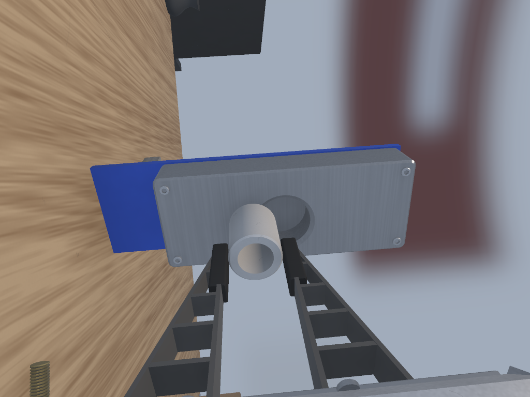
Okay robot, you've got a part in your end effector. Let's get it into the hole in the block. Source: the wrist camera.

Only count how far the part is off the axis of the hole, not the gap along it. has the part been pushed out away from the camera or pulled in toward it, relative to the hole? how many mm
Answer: pulled in toward the camera, 4 mm
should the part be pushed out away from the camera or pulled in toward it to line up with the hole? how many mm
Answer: pushed out away from the camera, 4 mm
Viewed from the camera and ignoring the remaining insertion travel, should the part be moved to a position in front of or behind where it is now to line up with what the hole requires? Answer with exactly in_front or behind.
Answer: behind
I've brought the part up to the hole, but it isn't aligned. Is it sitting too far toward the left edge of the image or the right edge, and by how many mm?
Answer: The left edge, 16 mm
